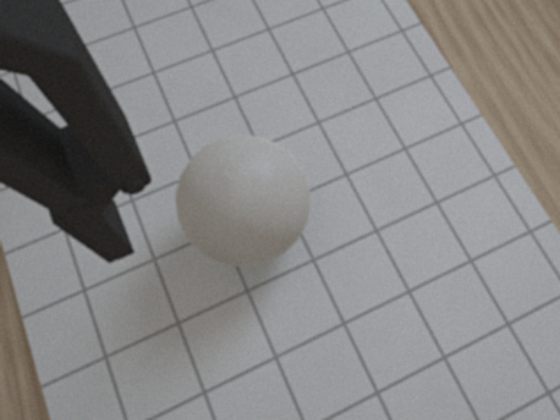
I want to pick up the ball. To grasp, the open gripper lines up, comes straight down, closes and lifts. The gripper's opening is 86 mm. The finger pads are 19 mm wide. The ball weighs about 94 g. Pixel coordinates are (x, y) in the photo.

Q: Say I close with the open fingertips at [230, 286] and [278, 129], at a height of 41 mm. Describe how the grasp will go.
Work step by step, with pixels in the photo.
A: Way in: clear.
The fingers overlap it by 26 mm from their tips.
Width at the pads: 64 mm
Once gripped, the pads press on it about 10° from head-on.
Weight: about 94 g
Center of mass: [244, 200], 8 mm horizontally from the middle of where it's gripped
The pads can hold that.
Answer: It's held firmly, and lifts cleanly.
